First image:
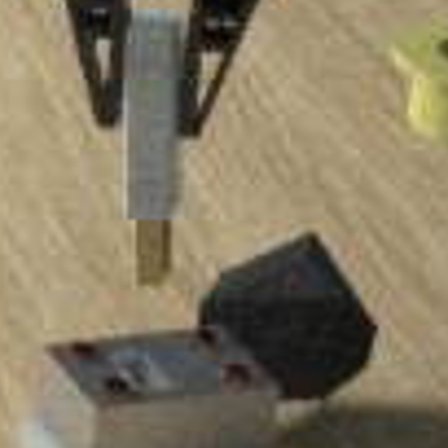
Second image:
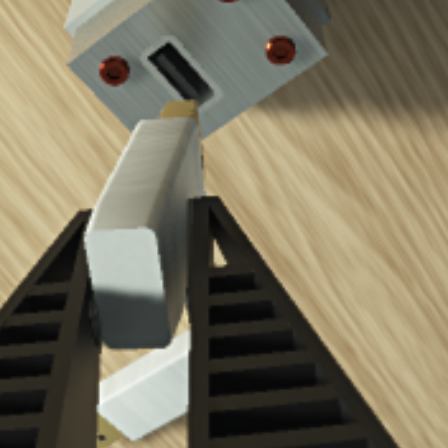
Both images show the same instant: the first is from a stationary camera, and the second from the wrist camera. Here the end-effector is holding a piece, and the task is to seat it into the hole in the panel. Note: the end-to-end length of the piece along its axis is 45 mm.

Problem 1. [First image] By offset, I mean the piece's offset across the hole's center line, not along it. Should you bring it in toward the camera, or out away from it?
Out away from it
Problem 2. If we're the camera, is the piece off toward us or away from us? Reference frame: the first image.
toward us
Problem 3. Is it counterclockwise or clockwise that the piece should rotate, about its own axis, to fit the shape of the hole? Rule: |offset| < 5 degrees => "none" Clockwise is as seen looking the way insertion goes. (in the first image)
counterclockwise
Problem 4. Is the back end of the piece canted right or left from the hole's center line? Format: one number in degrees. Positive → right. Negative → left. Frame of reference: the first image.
-5
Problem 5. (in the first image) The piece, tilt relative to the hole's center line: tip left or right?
right
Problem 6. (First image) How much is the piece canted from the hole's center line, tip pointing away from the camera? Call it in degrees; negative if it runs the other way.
-10
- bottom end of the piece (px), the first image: (153, 277)
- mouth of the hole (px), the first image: (141, 370)
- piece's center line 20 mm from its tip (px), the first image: (154, 163)
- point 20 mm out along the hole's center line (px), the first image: (151, 266)
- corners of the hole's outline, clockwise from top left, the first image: (114, 356), (139, 353), (168, 385), (142, 388)
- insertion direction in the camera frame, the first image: [-0.01, 0.90, 0.44]
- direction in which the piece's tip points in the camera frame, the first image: [0.04, 0.97, 0.25]
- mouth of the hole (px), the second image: (182, 76)
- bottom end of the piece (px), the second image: (186, 139)
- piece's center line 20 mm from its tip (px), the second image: (164, 194)
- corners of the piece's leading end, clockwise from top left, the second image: (165, 101), (196, 99), (205, 176), (175, 178)
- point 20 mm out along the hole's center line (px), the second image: (179, 137)
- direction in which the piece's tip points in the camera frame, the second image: [0.02, -0.44, 0.90]
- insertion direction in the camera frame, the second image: [-0.10, -0.58, 0.81]
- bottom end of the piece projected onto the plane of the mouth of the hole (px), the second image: (187, 82)
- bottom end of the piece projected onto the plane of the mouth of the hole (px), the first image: (144, 374)
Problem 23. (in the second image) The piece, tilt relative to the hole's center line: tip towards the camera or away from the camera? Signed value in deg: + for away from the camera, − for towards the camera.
+9
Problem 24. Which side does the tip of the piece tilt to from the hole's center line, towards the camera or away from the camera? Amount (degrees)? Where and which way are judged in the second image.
9 degrees away
